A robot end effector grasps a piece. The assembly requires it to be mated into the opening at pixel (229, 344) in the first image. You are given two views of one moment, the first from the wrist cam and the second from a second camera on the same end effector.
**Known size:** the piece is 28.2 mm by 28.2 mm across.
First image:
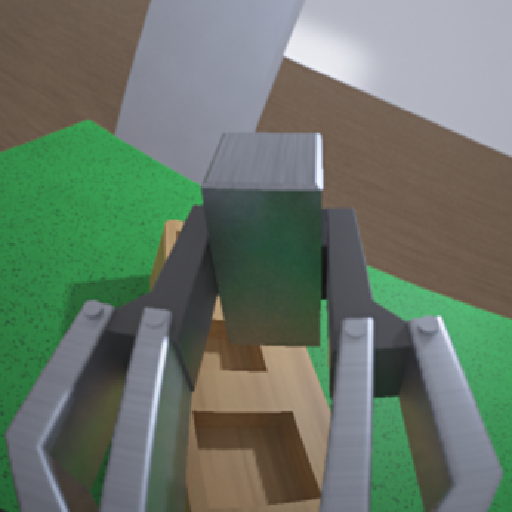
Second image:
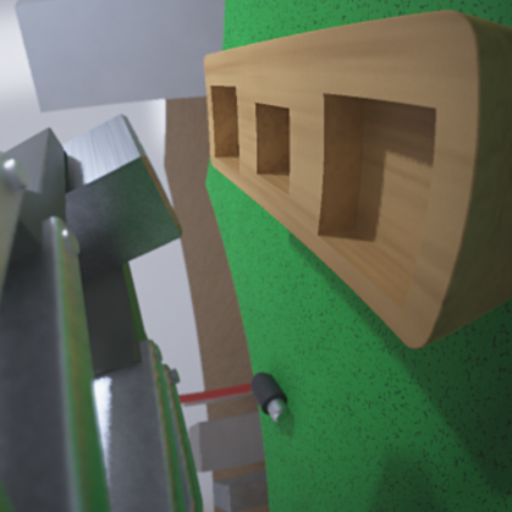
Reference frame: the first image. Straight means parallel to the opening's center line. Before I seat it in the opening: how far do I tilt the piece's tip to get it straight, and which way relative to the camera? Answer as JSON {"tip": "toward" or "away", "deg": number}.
{"tip": "toward", "deg": 10}
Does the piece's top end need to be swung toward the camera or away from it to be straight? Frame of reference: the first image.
The top end needs to be swung away from the camera.
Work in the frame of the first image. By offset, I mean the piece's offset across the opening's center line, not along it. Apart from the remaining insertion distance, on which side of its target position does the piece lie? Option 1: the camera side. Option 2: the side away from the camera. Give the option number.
1
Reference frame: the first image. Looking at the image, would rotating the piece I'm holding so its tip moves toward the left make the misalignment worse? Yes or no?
No
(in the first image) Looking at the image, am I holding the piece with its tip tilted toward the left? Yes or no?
No
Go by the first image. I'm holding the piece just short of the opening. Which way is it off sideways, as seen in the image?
Right.
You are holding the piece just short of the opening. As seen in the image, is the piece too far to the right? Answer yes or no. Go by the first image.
Yes
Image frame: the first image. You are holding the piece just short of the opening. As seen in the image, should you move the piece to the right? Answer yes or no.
No
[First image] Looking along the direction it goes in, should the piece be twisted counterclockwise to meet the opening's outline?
Yes.
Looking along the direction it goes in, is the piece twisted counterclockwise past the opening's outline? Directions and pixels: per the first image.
No.
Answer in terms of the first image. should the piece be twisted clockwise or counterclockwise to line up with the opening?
counterclockwise
